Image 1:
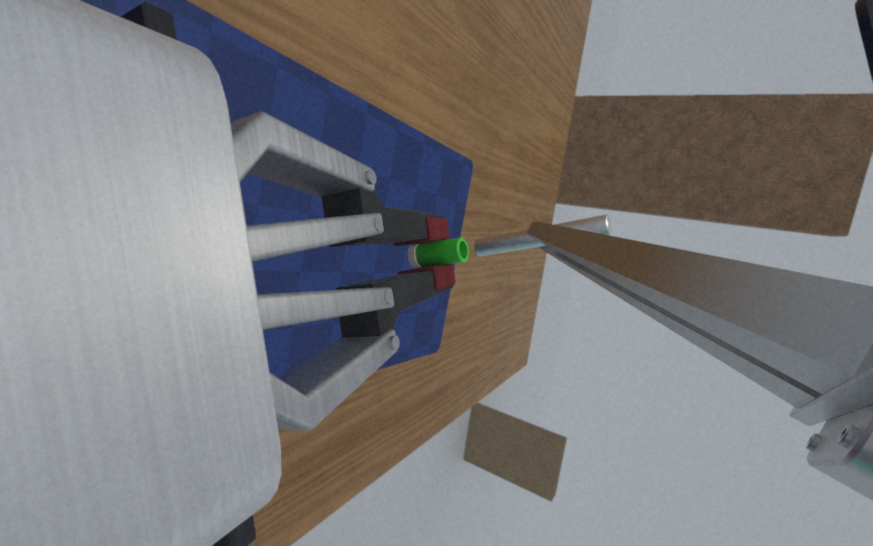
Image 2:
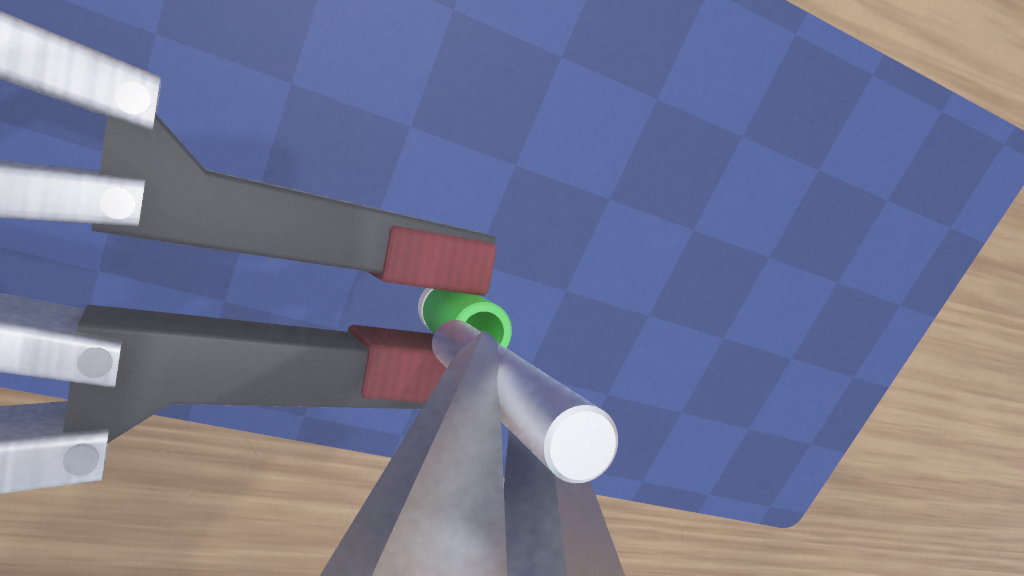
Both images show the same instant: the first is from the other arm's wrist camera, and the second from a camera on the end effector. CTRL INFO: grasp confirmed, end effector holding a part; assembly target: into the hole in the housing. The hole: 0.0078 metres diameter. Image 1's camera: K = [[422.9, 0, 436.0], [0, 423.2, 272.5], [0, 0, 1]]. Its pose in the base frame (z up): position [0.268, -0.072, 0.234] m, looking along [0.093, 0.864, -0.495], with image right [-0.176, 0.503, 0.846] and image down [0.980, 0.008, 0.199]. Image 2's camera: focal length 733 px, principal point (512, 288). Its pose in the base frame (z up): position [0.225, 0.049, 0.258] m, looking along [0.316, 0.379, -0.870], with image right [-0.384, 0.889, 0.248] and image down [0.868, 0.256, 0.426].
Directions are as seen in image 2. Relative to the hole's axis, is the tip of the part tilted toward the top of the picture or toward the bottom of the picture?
Down

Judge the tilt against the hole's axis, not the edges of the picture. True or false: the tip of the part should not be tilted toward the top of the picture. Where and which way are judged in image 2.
False

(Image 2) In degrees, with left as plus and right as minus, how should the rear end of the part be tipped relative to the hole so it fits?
-3°

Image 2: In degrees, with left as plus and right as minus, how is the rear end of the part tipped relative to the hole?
+3°

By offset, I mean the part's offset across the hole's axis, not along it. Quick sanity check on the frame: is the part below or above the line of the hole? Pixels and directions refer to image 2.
Above

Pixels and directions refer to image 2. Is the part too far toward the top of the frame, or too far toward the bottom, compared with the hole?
Too far toward the top

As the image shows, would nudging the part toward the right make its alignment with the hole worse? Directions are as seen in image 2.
No
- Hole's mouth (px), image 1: (463, 249)
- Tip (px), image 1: (477, 248)
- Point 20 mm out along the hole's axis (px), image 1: (506, 244)
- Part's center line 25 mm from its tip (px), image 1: (536, 237)
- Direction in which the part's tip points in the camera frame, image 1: [-0.82, 0.13, 0.55]
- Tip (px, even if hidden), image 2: (454, 342)
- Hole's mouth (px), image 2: (482, 333)
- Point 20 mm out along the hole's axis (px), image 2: (524, 362)
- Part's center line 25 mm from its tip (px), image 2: (499, 378)
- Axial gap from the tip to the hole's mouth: 10.7 mm
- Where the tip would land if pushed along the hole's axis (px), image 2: (436, 327)
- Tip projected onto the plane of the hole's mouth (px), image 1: (454, 251)
